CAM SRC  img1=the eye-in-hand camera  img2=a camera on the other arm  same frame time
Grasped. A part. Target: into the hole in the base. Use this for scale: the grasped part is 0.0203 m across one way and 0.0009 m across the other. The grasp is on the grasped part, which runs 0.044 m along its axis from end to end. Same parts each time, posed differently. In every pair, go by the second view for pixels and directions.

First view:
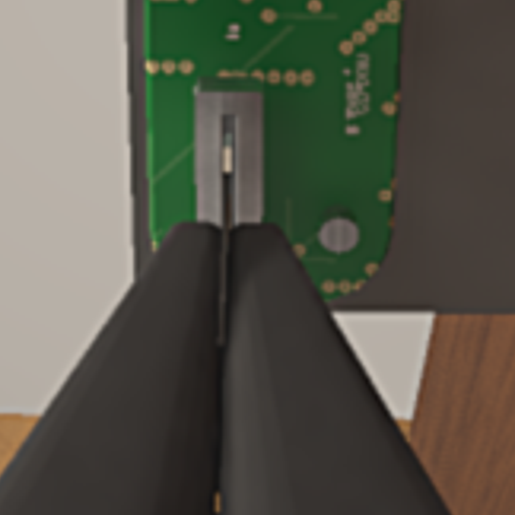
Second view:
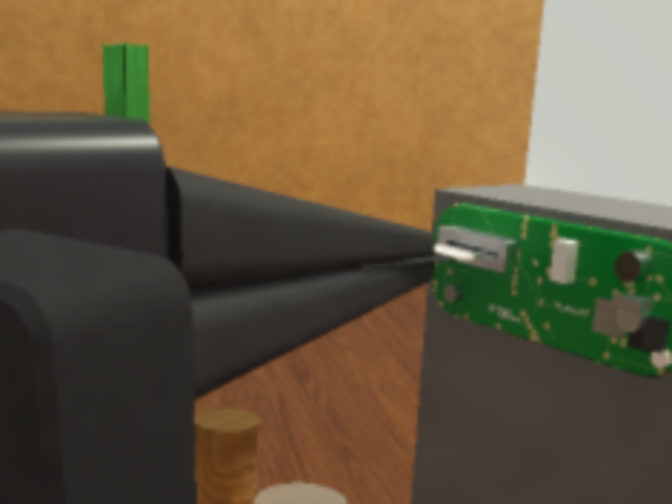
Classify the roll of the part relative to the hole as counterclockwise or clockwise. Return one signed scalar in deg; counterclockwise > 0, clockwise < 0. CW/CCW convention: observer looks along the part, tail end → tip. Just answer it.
0

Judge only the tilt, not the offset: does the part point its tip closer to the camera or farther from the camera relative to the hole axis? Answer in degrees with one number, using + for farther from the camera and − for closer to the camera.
0

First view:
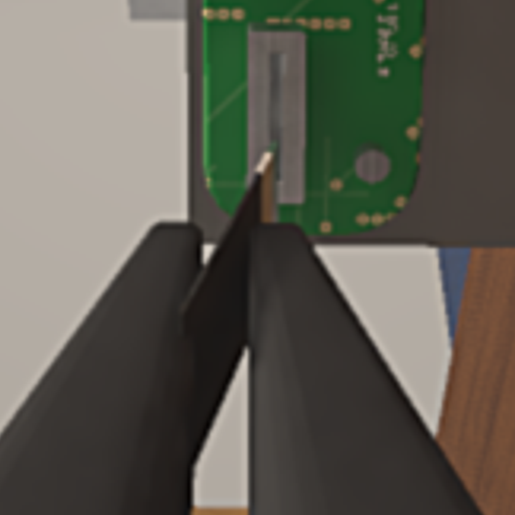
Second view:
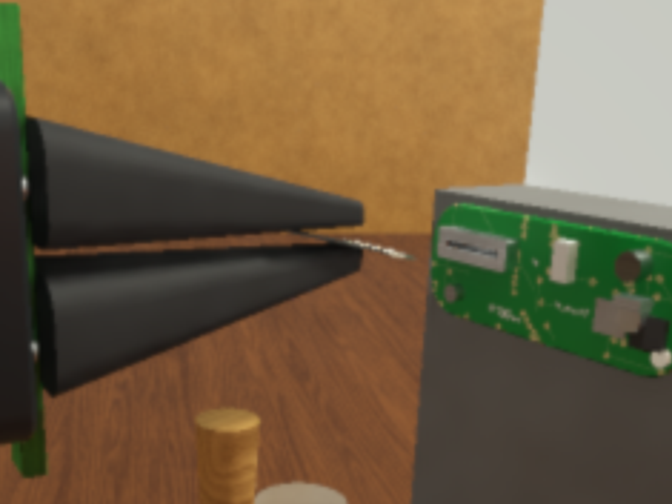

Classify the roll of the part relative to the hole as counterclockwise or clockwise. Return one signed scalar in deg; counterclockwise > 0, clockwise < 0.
0

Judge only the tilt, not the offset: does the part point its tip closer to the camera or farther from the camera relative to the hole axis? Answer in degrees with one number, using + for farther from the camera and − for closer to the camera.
3

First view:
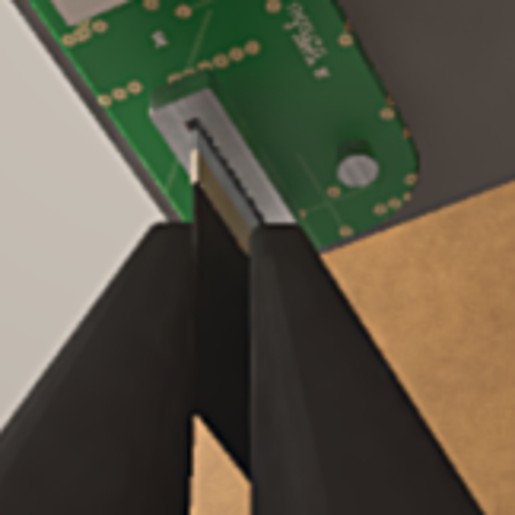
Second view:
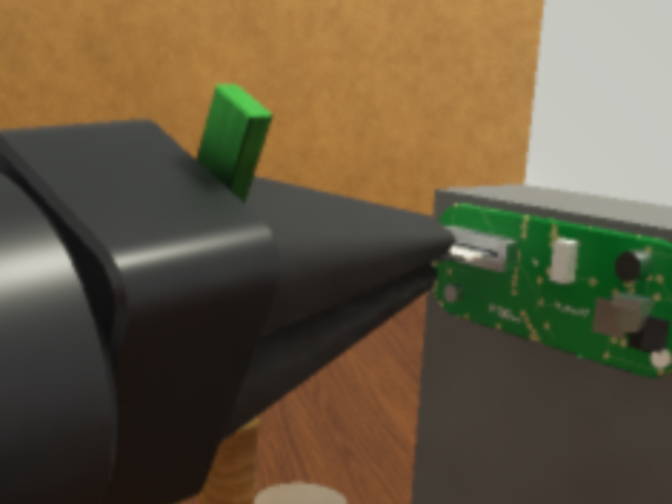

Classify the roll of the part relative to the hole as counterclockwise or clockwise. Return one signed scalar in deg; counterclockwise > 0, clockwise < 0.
0

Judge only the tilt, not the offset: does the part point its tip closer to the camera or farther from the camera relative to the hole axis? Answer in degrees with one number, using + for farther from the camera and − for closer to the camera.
0

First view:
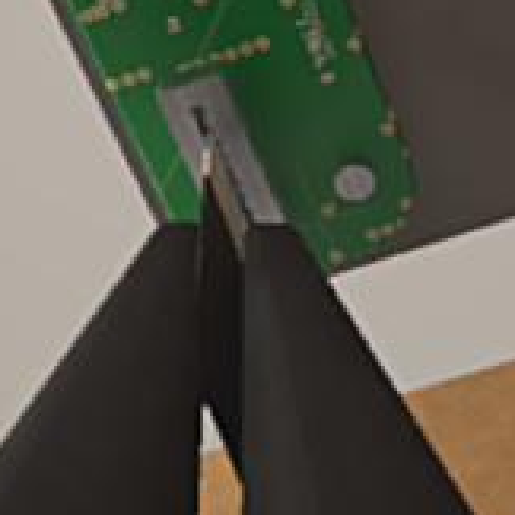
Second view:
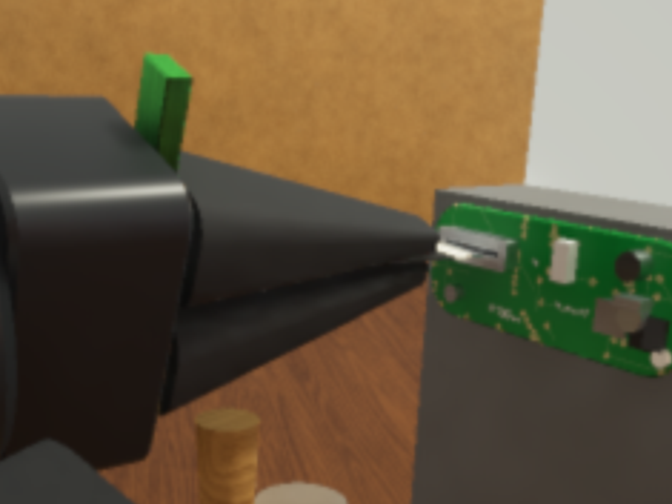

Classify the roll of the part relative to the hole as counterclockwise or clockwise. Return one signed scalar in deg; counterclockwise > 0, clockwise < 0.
-3

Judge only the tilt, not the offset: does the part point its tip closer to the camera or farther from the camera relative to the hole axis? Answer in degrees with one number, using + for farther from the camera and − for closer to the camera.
-1

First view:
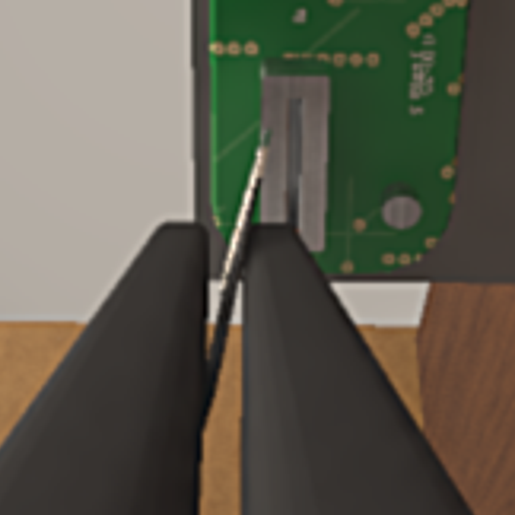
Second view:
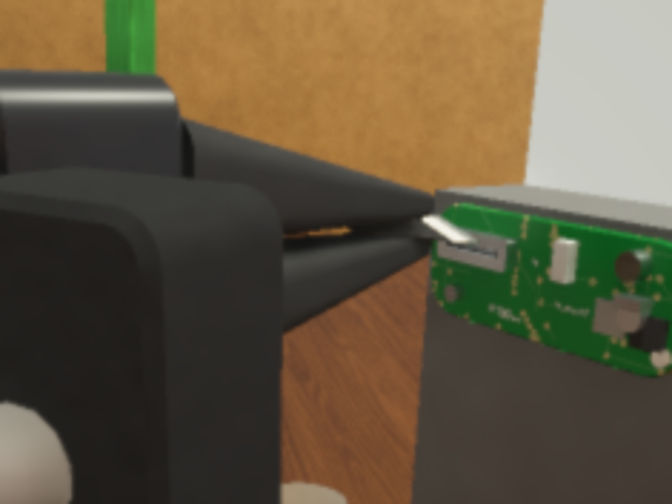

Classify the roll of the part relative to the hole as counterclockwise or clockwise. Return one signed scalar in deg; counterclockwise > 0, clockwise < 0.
-13

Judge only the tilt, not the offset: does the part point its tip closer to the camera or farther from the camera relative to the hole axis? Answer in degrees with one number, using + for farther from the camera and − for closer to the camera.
-2

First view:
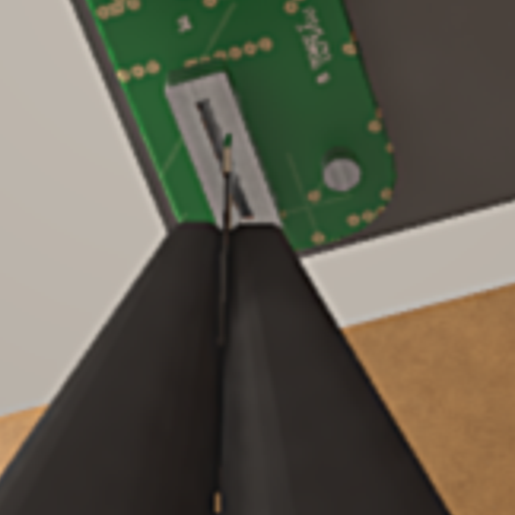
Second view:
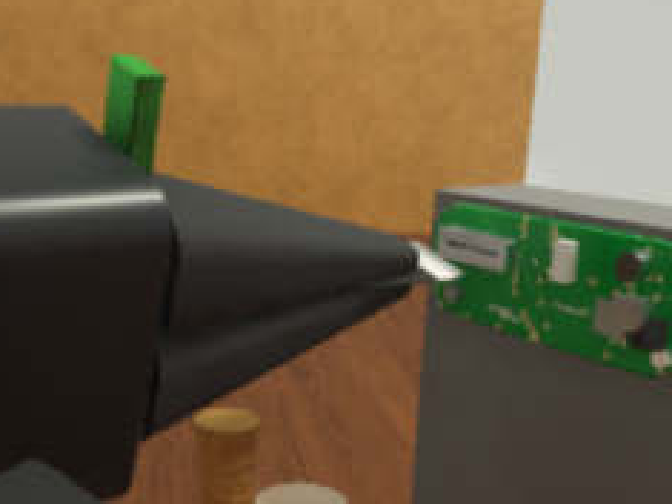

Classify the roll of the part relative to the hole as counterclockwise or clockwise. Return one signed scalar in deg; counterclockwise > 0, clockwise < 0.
-18

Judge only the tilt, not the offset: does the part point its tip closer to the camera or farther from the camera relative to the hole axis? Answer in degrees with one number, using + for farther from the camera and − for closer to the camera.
4
